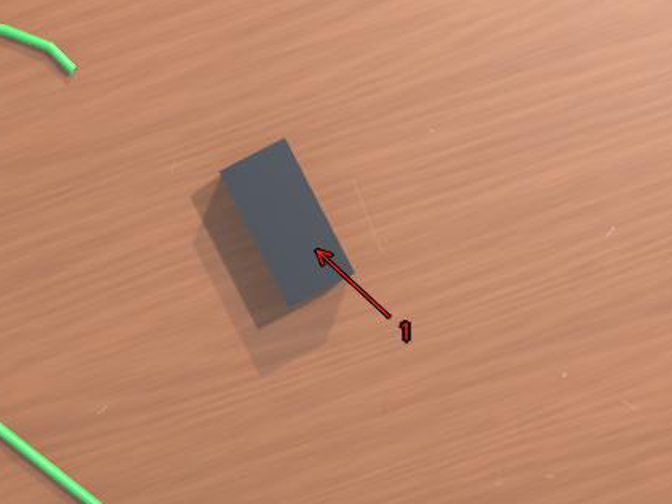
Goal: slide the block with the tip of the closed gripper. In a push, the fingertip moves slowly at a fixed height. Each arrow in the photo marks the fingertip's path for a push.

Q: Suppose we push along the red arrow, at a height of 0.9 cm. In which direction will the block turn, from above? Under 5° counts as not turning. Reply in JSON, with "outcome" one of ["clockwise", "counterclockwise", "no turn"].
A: {"outcome": "no turn"}
